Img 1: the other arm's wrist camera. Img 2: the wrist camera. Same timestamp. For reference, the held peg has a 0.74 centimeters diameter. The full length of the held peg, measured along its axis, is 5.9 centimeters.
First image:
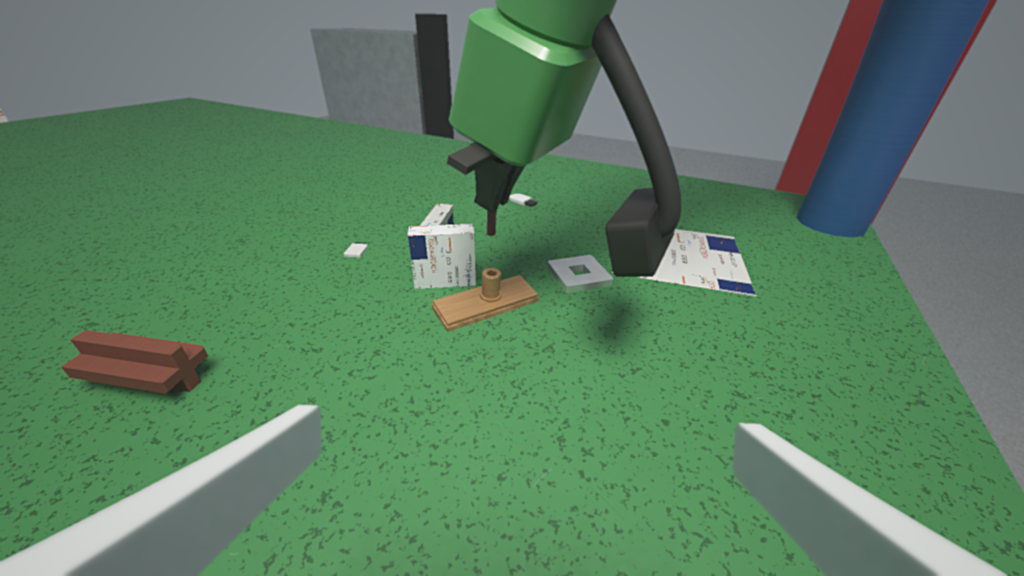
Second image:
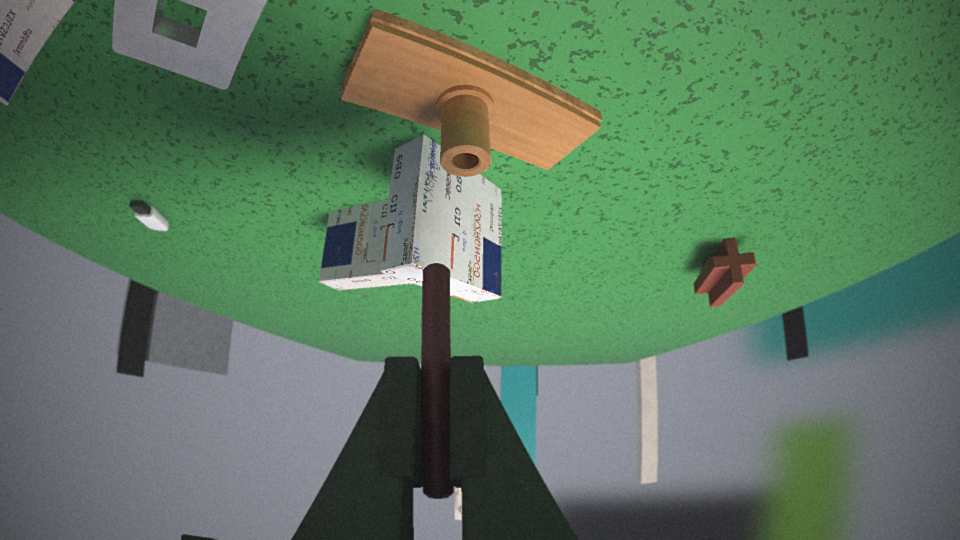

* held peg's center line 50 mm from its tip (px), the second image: (437, 460)
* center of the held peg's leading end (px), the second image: (436, 266)
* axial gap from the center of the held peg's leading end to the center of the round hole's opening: 29.2 mm
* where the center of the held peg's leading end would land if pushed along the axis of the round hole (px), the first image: (489, 265)
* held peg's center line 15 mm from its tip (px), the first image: (491, 217)
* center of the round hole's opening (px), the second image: (465, 162)
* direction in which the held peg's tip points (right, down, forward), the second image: [-0.03, -0.92, 0.38]
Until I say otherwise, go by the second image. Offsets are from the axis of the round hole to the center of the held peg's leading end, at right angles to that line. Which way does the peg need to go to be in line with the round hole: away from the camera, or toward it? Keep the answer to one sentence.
It needs to go toward the camera.
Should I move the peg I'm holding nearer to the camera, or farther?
I should move it nearer.
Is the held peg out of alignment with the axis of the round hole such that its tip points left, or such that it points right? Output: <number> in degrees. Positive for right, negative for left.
0
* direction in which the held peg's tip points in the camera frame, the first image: [-0.07, 0.78, 0.62]
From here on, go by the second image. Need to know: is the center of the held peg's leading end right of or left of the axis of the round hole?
left
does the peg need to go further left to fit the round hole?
no
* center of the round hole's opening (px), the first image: (491, 272)
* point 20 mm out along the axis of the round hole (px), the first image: (492, 252)
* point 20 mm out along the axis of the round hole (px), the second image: (466, 223)
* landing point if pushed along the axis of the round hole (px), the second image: (438, 177)
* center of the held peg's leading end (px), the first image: (491, 234)
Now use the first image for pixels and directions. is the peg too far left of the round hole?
yes
